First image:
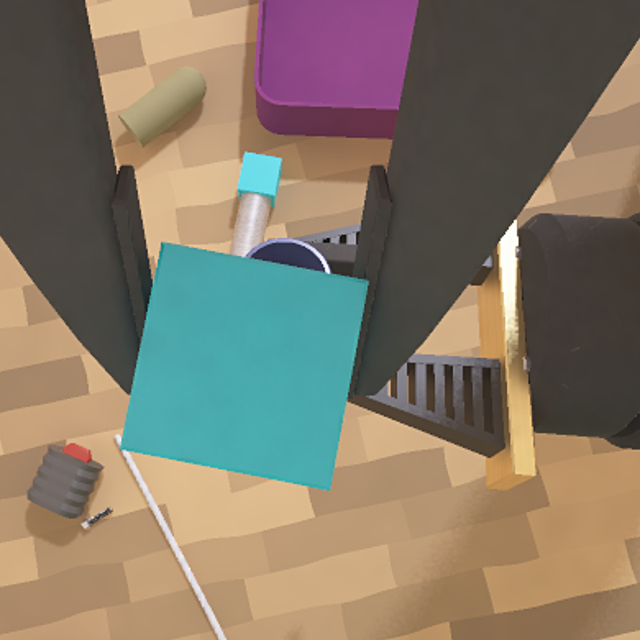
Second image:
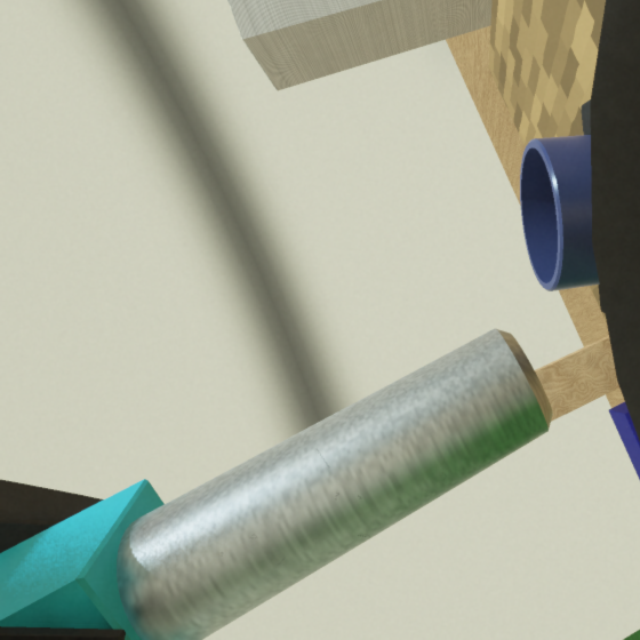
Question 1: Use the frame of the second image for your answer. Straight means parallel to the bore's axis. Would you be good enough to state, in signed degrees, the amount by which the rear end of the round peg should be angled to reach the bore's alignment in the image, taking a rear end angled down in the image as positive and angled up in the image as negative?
-19°
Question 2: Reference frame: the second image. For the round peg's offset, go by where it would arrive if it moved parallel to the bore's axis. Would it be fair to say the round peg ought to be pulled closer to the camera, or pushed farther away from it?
pulled
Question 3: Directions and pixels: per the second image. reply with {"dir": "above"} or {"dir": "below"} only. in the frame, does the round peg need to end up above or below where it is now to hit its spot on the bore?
{"dir": "above"}
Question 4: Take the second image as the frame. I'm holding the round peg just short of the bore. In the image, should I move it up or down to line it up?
up
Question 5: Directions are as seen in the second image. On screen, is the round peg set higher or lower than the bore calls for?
lower
